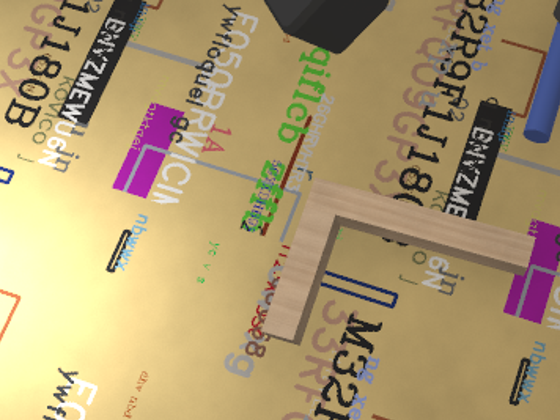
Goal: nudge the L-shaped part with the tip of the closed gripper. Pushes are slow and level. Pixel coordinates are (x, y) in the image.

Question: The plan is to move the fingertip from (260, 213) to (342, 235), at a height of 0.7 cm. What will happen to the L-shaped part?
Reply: It slides along with almost no turn.
